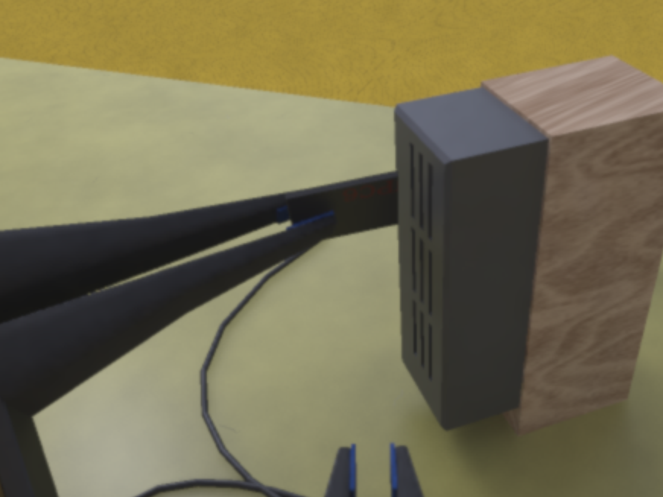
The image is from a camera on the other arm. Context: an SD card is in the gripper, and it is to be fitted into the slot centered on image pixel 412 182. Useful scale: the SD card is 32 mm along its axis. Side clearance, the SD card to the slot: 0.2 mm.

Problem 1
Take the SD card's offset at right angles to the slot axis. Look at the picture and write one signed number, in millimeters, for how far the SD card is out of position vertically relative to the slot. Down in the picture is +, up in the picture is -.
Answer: +4 mm
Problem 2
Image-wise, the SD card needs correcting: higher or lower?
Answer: Higher
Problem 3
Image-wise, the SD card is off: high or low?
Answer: Low
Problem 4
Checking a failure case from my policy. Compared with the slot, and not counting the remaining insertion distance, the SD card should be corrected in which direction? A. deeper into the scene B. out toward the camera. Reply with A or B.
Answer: B
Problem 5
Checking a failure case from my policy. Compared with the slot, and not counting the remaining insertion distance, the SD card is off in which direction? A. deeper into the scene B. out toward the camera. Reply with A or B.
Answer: A
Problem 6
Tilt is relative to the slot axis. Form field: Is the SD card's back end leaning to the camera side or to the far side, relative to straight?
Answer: The back end leans 9° to the far side.
